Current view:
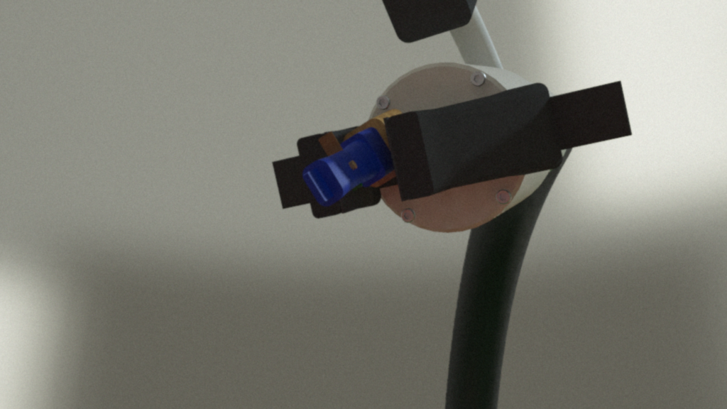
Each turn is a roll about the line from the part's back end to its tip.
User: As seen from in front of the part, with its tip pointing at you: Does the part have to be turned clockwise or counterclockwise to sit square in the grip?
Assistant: Clockwise
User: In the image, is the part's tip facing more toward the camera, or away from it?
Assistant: Toward
